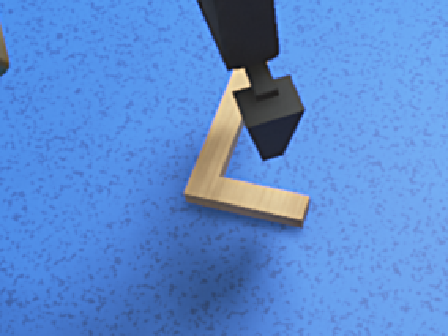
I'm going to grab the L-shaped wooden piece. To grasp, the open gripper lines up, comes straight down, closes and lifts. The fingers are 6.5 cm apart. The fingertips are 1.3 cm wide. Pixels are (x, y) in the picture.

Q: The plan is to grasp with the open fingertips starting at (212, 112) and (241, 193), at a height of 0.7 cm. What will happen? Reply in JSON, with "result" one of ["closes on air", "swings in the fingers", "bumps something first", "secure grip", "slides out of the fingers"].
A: {"result": "bumps something first"}
